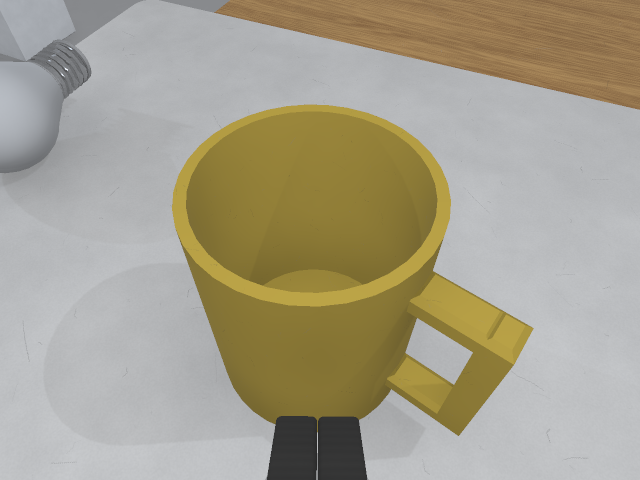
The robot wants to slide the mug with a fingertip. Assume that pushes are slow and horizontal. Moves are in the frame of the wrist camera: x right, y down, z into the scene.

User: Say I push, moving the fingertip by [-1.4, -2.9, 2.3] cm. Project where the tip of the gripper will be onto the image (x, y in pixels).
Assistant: [270, 304]

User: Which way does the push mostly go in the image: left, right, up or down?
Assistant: up

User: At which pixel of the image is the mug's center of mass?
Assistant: [327, 299]

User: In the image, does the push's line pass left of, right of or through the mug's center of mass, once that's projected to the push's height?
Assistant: Left of it

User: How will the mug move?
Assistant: It slides, and turns clockwise by about 15° (seen from above).

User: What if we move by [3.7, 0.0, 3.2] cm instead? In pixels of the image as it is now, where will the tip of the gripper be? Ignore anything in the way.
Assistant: [434, 393]

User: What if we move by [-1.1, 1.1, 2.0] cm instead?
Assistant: [281, 443]
